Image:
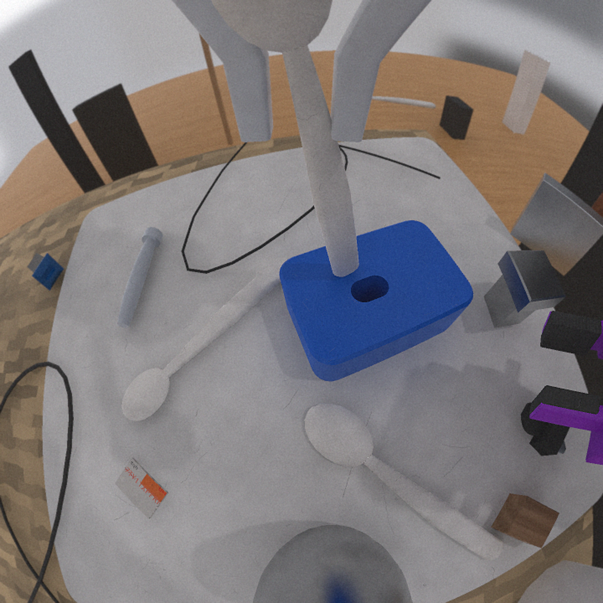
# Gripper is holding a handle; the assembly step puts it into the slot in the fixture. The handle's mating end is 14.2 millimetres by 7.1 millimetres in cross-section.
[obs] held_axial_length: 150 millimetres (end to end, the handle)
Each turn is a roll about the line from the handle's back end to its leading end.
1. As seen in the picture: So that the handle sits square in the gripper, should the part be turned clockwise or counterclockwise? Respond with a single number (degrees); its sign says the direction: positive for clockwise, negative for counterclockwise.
+22
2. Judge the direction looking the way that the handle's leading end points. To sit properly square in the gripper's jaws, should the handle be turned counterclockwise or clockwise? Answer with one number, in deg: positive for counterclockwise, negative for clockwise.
-22
